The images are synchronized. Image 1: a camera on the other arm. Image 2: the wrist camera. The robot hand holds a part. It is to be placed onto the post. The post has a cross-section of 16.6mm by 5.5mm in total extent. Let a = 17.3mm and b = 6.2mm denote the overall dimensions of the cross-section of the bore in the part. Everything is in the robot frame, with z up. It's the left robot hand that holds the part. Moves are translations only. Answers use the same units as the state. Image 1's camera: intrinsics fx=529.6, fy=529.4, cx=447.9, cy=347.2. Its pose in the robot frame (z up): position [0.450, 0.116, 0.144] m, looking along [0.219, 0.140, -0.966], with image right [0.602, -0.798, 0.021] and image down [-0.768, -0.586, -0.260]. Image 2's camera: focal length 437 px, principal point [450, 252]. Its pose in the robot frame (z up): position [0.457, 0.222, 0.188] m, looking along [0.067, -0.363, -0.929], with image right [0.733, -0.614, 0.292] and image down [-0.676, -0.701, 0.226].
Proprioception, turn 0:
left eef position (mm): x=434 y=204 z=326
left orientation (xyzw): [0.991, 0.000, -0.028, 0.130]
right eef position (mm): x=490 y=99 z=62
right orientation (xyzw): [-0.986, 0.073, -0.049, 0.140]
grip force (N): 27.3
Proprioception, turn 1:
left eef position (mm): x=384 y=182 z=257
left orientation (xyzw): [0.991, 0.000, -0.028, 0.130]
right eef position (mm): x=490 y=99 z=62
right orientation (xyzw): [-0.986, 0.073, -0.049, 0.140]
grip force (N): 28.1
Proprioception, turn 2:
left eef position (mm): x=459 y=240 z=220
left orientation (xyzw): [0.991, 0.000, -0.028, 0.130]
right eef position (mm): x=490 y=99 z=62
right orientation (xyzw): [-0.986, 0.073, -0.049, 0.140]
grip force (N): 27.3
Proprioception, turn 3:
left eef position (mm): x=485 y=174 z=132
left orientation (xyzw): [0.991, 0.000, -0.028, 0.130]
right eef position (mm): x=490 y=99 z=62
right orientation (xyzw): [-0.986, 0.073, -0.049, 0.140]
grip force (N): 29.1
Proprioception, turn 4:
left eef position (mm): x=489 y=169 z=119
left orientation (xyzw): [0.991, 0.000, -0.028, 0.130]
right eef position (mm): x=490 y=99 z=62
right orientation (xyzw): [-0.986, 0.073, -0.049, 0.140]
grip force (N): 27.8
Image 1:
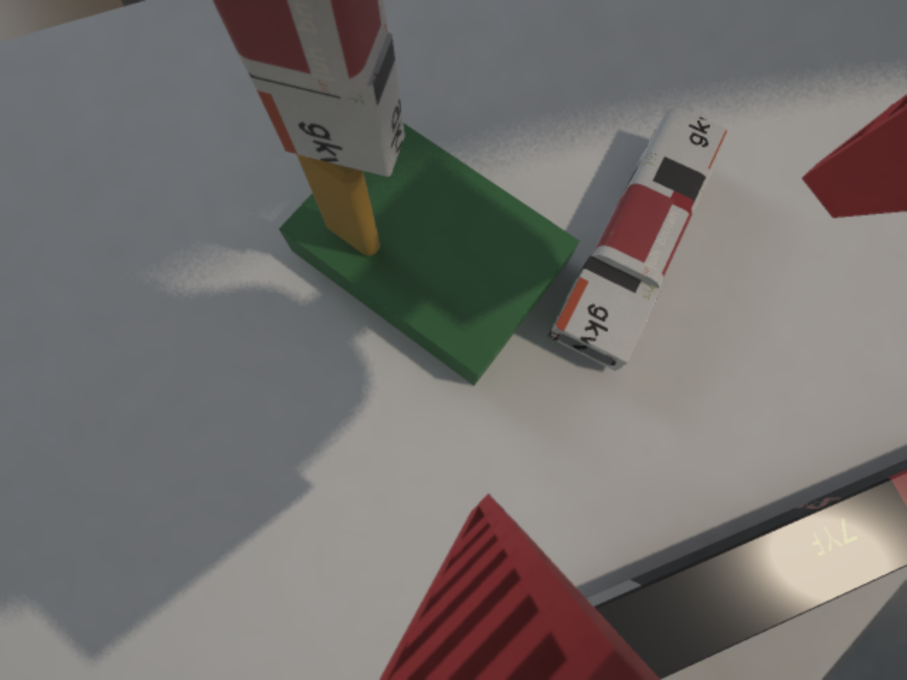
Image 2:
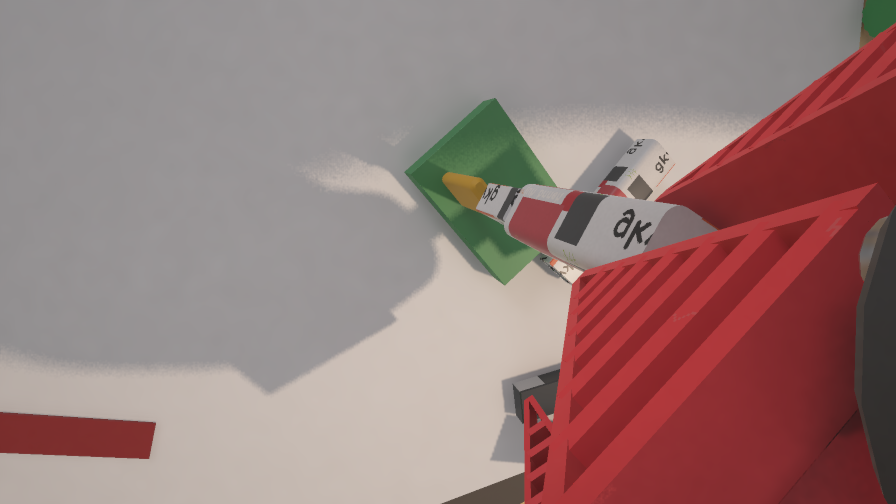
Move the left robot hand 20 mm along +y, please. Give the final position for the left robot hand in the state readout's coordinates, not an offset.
x=489 y=189 z=119
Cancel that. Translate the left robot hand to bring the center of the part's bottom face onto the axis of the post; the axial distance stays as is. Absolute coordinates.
x=488 y=174 z=119
